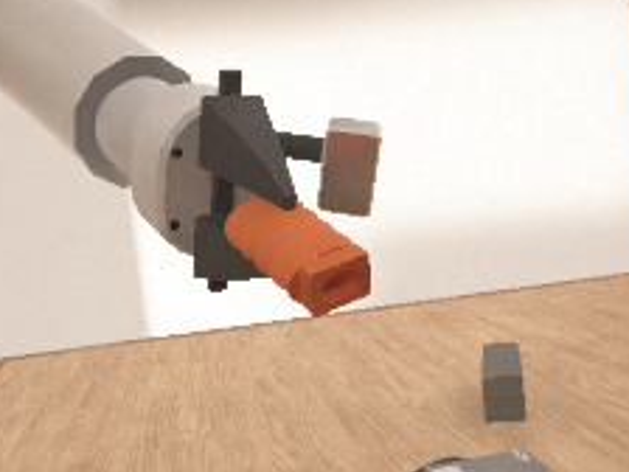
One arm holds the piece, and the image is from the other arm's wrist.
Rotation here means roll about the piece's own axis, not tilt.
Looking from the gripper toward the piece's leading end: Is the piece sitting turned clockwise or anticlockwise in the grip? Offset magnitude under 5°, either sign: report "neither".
Clockwise
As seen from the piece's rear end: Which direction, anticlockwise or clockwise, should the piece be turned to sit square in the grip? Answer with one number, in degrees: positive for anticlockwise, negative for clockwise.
12
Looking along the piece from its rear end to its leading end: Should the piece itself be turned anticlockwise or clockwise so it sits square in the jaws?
Anticlockwise
